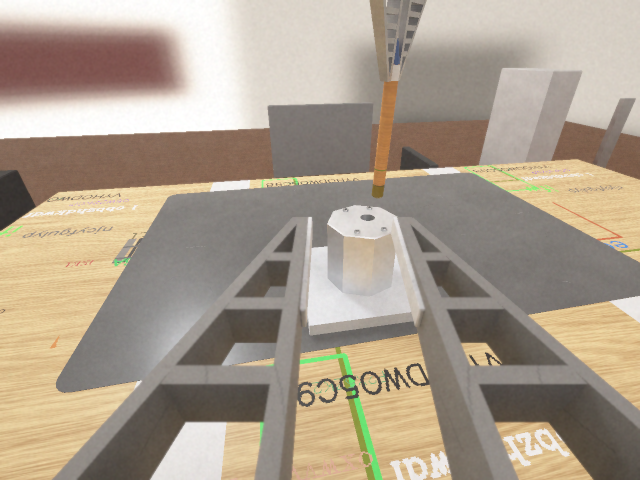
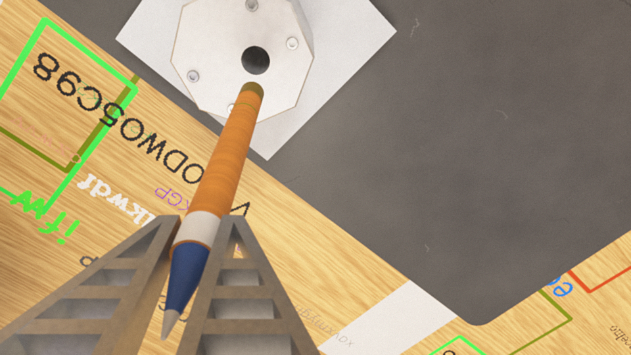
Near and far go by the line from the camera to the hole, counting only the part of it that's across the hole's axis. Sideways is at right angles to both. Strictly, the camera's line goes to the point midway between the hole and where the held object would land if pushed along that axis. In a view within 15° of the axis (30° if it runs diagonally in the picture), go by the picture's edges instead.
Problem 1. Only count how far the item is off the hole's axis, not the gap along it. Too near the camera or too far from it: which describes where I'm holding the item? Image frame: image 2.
Too far from it.

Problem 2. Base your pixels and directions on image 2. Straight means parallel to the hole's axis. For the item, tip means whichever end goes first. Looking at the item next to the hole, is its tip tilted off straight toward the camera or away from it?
Its tip is tilted off toward the camera.

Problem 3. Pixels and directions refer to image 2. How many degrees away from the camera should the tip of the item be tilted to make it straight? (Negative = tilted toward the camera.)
3°

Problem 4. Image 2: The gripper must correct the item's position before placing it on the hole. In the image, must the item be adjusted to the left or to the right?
To the left

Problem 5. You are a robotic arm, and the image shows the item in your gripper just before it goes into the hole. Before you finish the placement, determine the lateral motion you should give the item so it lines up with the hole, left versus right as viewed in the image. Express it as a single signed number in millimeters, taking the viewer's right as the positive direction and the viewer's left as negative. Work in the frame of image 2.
-3.3 mm
